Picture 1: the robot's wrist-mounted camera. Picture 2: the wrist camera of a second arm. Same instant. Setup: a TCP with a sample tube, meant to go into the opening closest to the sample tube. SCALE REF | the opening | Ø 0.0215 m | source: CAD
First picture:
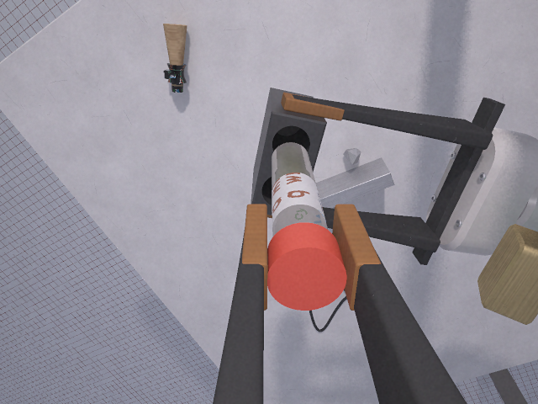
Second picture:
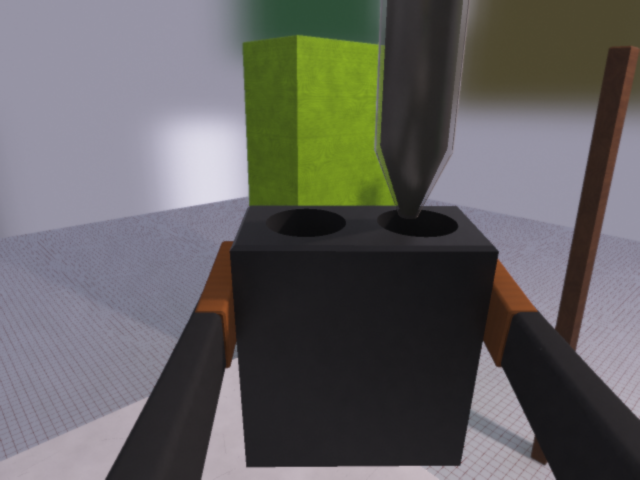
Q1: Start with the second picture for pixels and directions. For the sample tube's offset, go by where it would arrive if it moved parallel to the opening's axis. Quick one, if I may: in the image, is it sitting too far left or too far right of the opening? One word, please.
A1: left
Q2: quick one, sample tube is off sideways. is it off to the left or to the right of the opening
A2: to the left
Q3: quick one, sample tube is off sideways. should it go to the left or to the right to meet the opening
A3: to the right
